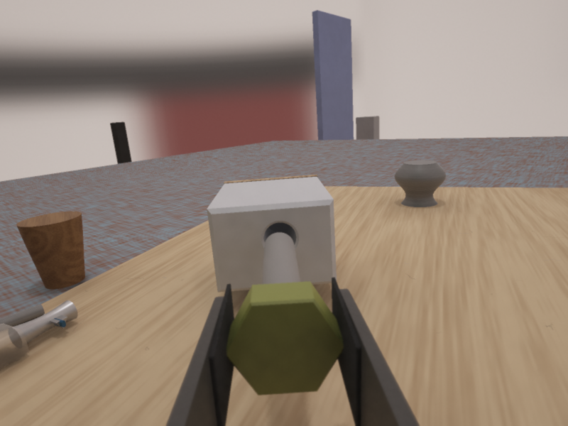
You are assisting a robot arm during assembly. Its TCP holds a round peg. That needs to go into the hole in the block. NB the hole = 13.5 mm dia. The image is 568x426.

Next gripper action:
It's lined up and straight, so slide it straight in.
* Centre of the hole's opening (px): (280, 238)
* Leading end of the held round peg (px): (279, 246)
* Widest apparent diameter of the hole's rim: 33 px
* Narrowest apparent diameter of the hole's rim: 31 px
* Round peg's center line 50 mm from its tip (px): (283, 314)
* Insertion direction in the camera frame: [-0.03, -0.26, 0.97]
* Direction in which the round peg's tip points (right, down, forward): [-0.03, -0.26, 0.97]
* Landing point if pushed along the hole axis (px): (278, 238)
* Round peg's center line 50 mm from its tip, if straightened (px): (283, 314)
